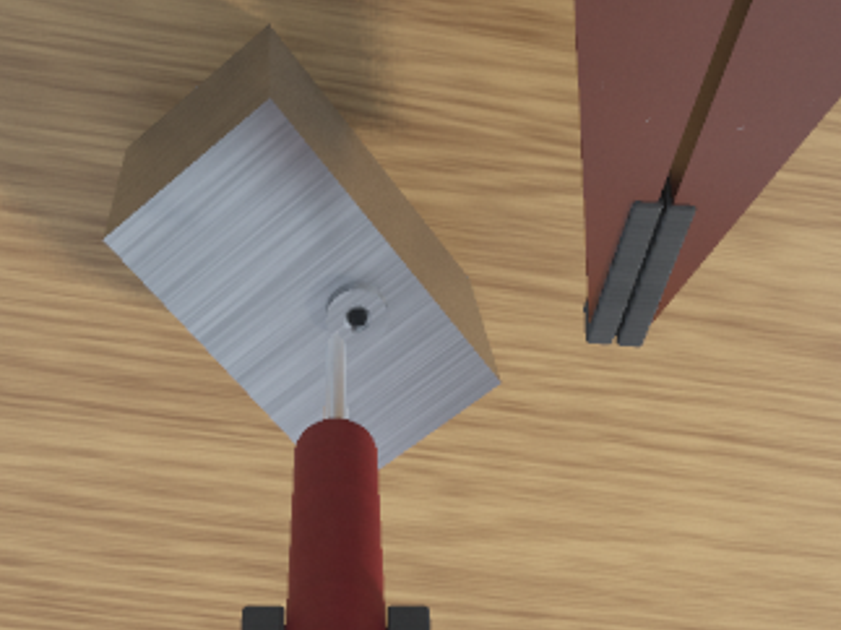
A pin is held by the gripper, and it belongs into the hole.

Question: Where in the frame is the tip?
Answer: (335, 333)

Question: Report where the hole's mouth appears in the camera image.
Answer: (357, 319)

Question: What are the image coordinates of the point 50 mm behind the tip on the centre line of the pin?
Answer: (335, 485)

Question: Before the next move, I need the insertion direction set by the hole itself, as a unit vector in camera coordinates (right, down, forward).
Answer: [-0.04, -0.58, 0.81]

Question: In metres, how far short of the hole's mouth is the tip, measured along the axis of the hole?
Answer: 0.0170 m

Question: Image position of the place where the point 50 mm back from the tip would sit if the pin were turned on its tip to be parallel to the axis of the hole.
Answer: (351, 486)

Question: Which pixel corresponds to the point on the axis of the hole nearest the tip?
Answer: (362, 360)

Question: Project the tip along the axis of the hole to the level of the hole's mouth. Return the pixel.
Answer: (331, 292)

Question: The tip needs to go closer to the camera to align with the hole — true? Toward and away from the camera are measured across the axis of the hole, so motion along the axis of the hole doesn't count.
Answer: No

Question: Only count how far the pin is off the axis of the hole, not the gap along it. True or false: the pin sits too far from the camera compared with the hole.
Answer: False

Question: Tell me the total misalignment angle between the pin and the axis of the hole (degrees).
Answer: 2°

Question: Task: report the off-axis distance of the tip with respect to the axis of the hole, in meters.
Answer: 0.0068 m
